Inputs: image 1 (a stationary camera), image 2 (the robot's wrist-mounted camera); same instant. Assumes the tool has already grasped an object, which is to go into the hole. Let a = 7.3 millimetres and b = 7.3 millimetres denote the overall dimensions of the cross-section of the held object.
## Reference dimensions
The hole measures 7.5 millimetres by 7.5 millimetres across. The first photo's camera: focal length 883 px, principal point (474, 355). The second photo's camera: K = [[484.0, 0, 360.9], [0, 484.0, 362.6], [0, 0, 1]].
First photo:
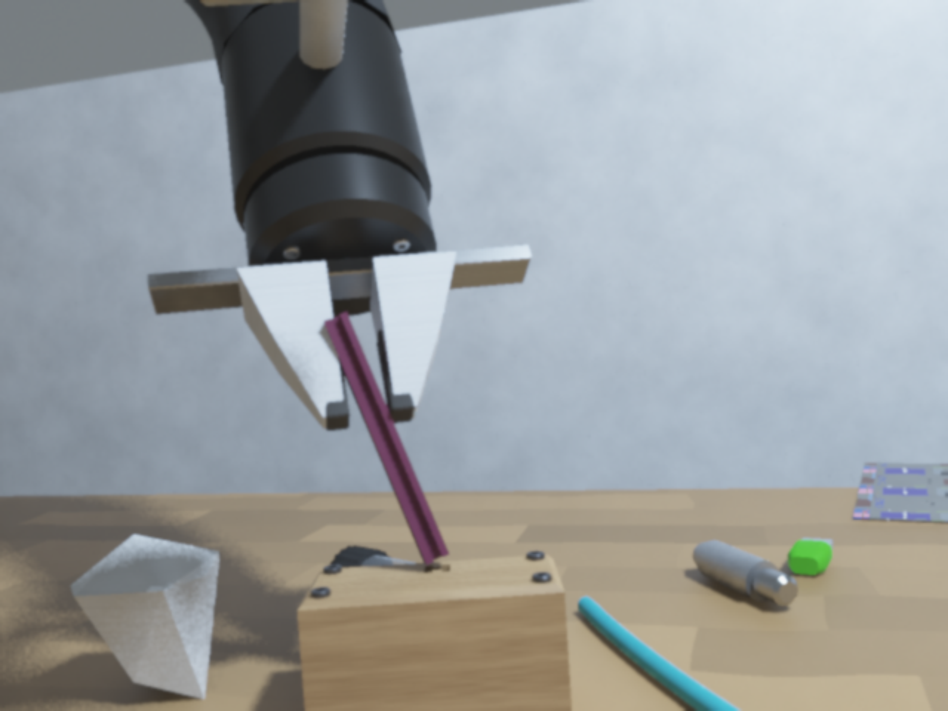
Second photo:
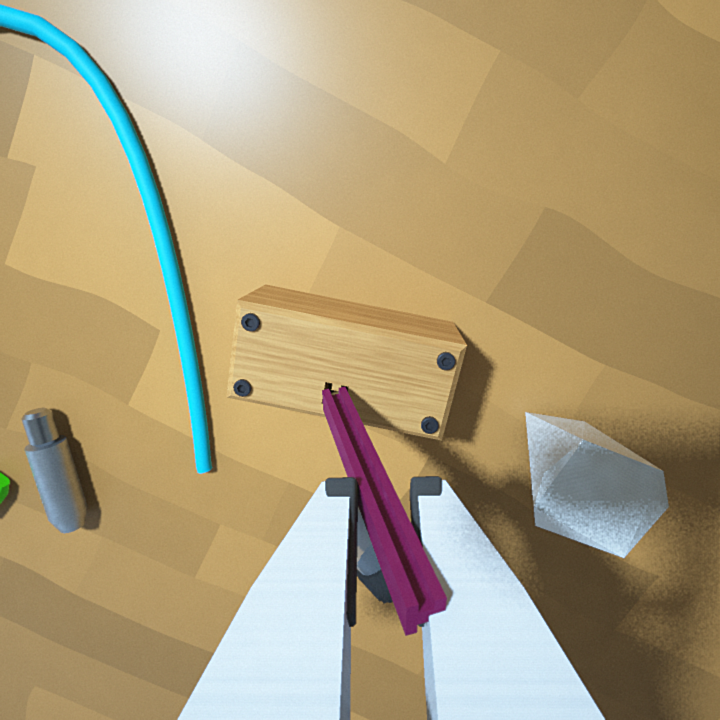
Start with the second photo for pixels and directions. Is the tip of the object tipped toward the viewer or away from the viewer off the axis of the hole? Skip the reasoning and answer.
toward
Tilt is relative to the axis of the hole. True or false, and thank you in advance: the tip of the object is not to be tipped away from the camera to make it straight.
False
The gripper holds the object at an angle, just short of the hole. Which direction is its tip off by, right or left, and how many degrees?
Left, 20 degrees
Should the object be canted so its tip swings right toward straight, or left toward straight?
Right
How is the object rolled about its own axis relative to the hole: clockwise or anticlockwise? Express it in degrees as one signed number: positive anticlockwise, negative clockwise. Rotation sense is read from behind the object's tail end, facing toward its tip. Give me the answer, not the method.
13
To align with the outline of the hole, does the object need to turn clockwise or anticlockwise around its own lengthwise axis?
clockwise
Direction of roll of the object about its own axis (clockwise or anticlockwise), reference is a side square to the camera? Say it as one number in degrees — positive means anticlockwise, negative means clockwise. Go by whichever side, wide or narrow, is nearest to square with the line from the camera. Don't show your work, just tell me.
-17
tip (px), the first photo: (436, 558)
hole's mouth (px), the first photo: (437, 568)
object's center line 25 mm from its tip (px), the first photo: (403, 479)
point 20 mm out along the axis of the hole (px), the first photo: (432, 501)
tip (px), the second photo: (334, 398)
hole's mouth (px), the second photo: (335, 395)
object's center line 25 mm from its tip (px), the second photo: (353, 444)
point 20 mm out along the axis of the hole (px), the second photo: (327, 420)
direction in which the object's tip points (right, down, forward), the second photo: [-0.25, -0.43, 0.87]
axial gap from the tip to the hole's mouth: 3.0 mm
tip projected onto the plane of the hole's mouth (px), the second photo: (335, 395)
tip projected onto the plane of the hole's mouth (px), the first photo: (437, 568)
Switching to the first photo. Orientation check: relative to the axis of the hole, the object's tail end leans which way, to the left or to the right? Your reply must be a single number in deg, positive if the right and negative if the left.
-19
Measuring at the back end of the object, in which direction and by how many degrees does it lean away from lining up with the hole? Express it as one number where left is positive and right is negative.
+19°
